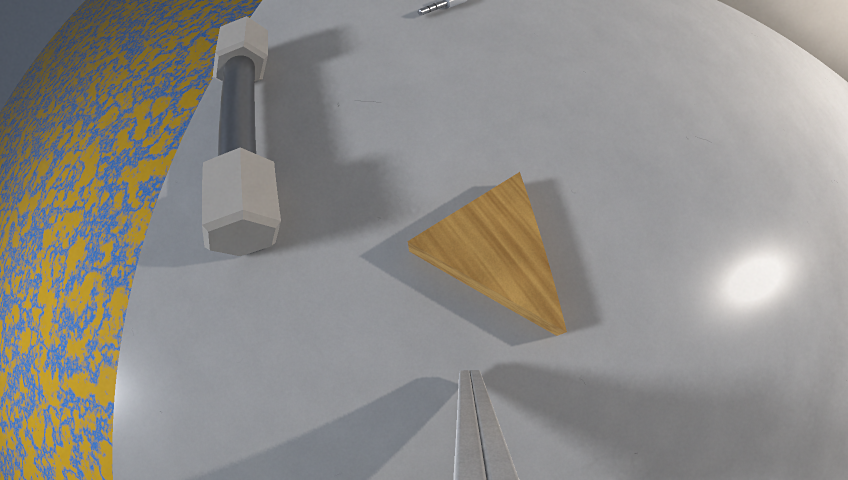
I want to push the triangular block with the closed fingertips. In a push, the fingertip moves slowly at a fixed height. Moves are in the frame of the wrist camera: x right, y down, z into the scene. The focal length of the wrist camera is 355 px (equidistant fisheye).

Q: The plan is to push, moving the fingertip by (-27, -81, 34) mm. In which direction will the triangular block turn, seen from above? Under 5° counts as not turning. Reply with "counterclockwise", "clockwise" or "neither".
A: clockwise
